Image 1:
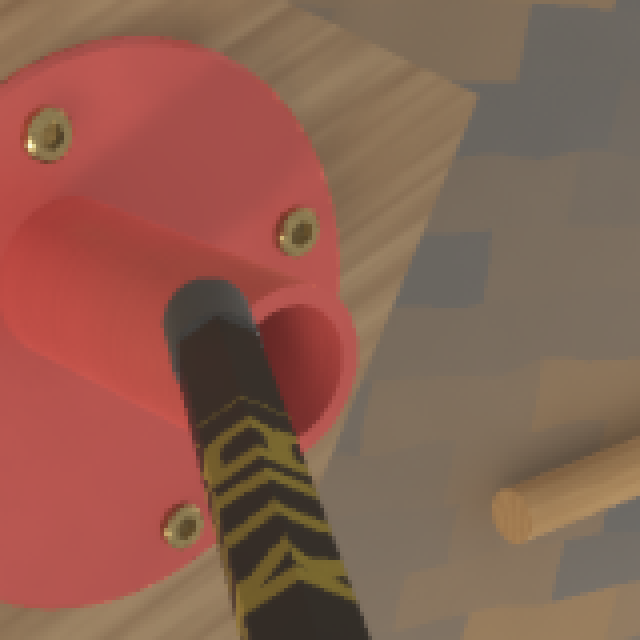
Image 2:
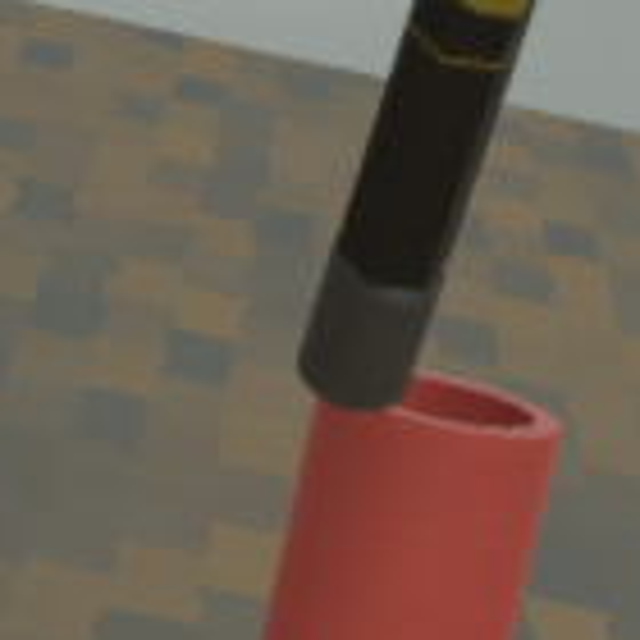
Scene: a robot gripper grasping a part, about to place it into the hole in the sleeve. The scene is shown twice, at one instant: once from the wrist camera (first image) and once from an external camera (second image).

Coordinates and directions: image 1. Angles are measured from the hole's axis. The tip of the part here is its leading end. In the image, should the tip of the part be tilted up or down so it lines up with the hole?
down
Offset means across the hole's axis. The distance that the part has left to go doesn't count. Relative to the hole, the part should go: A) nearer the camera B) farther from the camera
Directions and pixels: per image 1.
B
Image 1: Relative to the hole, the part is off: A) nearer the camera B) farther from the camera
A
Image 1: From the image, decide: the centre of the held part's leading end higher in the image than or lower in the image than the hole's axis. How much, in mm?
2.2 mm higher
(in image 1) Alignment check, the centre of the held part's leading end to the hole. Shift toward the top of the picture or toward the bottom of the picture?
Down
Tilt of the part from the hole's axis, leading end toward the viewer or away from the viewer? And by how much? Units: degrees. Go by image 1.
27 degrees away
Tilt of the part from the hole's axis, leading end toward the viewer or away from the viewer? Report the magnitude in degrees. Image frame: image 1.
27 degrees away
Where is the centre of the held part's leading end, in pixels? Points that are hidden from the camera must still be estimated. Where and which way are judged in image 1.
[205, 317]
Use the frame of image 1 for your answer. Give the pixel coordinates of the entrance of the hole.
[285, 376]
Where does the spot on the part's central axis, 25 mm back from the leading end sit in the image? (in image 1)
[230, 401]
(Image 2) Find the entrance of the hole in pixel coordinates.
[440, 399]
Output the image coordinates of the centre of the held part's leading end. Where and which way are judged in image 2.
[349, 380]
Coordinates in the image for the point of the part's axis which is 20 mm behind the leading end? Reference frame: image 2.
[411, 193]
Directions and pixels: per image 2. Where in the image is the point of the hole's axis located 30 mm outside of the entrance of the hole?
[523, 44]
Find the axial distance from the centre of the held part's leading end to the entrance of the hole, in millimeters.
2.8
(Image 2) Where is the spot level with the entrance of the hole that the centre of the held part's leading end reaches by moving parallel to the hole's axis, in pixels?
[341, 414]
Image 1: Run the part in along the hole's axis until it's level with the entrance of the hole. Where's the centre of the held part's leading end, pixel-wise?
[190, 311]
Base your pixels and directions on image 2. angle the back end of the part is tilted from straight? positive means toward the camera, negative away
+30°
